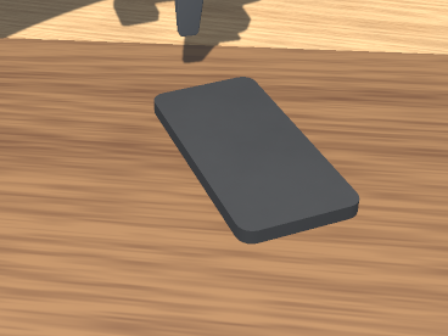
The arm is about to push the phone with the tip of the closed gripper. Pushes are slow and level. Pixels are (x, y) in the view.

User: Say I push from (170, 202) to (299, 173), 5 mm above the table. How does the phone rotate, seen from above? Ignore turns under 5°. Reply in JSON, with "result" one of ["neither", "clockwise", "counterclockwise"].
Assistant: {"result": "counterclockwise"}
